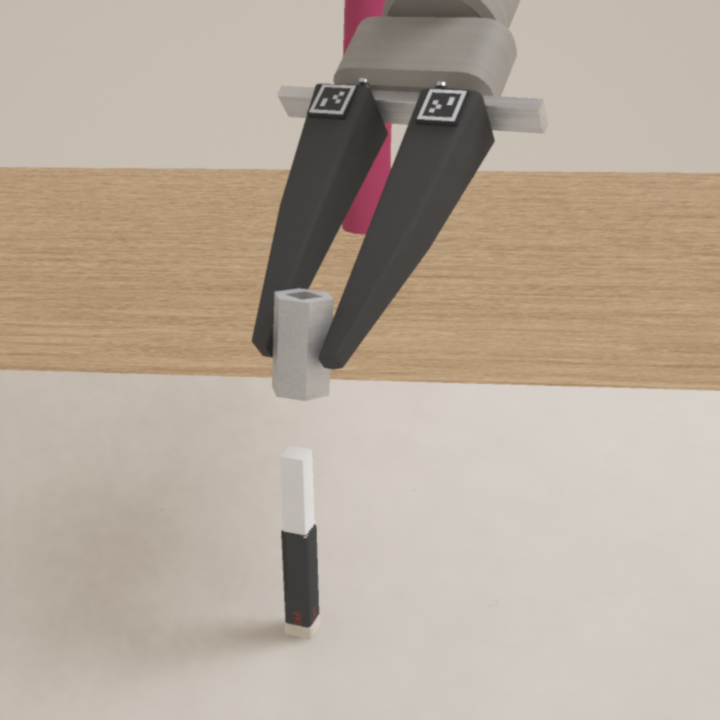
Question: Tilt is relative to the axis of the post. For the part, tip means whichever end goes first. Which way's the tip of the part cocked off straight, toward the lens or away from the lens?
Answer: Toward
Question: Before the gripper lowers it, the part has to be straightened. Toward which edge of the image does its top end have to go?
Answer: Left
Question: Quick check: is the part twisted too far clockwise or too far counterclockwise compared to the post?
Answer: clockwise
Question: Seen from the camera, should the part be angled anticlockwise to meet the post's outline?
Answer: Yes
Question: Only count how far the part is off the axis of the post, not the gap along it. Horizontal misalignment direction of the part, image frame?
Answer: right
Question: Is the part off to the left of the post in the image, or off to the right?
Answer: It's off to the right.
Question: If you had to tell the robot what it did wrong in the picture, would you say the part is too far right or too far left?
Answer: I'd say it's too far right.
